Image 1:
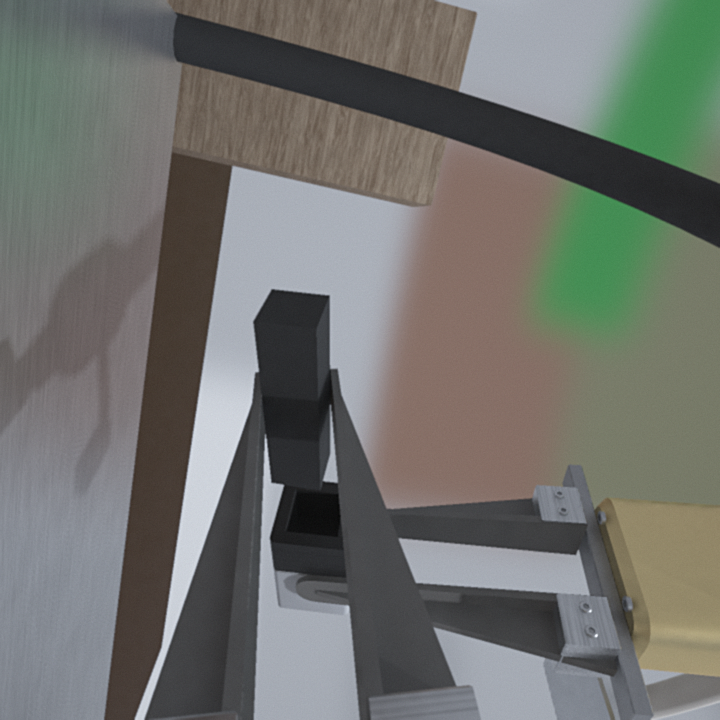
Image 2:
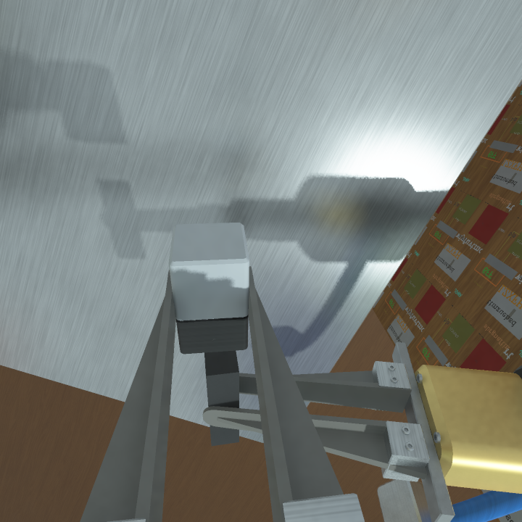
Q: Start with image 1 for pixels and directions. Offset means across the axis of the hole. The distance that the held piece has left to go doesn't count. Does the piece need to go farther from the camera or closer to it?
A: Farther from the camera, by 1.9 mm.

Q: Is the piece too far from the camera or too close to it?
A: Too close to the camera, by 1.9 mm.

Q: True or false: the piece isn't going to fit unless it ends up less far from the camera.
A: False

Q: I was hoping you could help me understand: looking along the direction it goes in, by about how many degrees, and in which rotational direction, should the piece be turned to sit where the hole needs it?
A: 3° counterclockwise

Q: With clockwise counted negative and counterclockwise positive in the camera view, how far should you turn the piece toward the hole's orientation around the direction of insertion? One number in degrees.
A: +3°

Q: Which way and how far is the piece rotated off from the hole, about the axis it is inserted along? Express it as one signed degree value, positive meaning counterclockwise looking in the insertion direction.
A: -3°

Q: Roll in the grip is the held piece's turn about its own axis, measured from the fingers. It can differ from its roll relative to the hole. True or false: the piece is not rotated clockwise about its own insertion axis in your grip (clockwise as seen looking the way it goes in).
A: False

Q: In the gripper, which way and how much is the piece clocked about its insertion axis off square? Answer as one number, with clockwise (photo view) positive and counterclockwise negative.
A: 15°

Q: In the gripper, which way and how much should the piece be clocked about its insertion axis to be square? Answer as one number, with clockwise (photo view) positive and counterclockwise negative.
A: -15°

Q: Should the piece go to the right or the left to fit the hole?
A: It should go to the right.

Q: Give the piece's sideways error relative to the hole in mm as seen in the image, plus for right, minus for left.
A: -4.2 mm

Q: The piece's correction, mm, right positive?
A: 4.2 mm
